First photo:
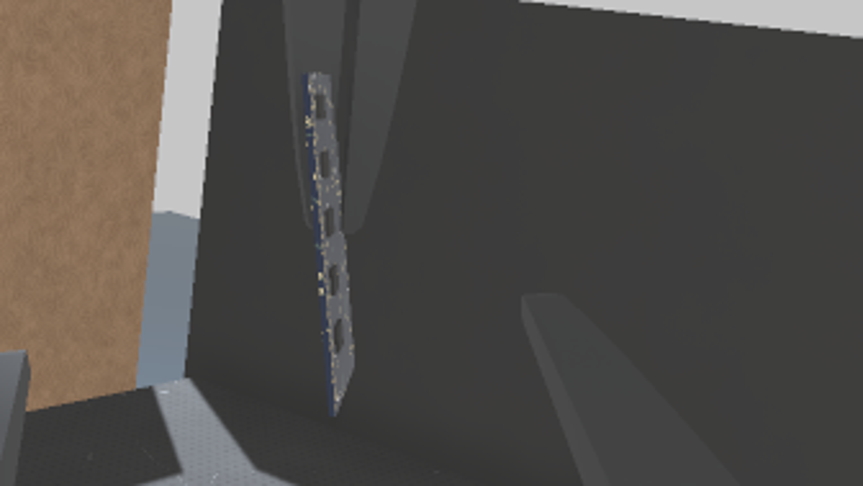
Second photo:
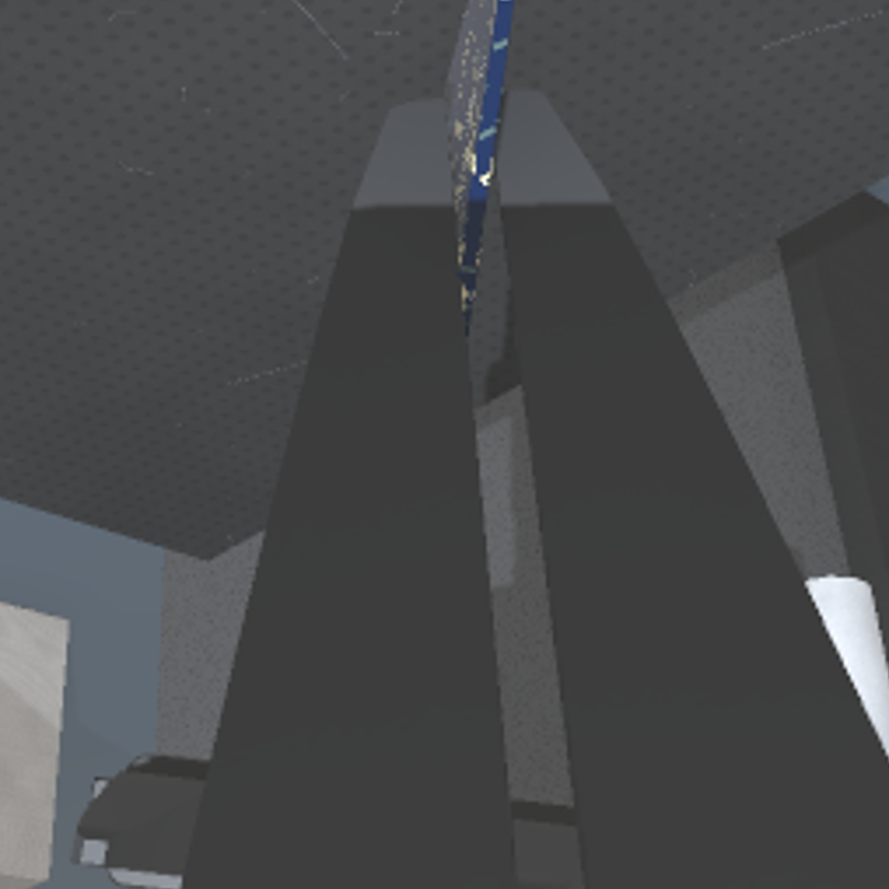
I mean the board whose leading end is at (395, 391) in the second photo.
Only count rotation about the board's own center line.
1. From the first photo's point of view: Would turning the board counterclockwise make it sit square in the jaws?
No
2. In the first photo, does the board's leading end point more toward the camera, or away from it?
Toward
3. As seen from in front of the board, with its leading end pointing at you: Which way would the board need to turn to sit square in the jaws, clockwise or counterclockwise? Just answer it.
Clockwise
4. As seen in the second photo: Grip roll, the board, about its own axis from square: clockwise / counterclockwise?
Clockwise
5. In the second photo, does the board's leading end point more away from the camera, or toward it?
Away
